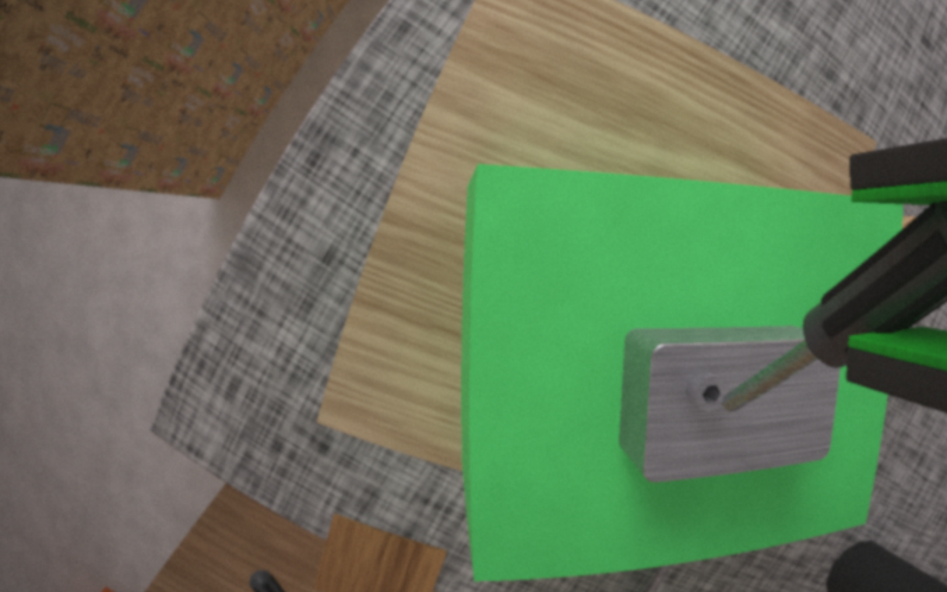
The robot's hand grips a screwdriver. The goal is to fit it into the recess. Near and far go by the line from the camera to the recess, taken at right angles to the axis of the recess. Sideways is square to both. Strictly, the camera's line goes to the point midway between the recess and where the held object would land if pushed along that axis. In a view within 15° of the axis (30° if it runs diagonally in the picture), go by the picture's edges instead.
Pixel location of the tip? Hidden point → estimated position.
(729,403)
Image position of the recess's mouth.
(711,394)
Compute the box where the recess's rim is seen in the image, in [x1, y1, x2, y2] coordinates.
[702, 385, 720, 403]
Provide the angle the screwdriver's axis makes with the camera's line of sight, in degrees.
38
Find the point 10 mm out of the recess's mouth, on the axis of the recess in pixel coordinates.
(726,403)
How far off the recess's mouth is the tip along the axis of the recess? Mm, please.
8.9 mm
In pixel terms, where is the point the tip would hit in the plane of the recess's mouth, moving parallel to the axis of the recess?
(715,395)
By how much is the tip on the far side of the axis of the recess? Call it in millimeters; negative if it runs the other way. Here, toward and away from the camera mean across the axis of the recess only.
+1.5
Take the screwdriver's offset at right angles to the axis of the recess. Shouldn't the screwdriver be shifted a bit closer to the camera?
Yes
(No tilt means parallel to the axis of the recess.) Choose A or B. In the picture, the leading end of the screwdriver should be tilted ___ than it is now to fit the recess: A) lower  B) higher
B
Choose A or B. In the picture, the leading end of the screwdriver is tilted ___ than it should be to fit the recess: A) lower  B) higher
A
